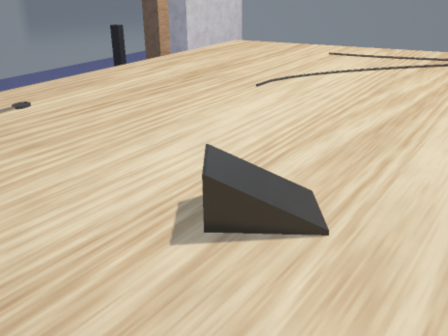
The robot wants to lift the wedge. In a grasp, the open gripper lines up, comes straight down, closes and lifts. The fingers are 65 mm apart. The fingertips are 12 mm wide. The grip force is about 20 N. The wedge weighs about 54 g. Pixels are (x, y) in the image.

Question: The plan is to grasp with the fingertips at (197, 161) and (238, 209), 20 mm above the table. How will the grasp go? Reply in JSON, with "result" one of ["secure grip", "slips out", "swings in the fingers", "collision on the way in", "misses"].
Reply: {"result": "secure grip"}
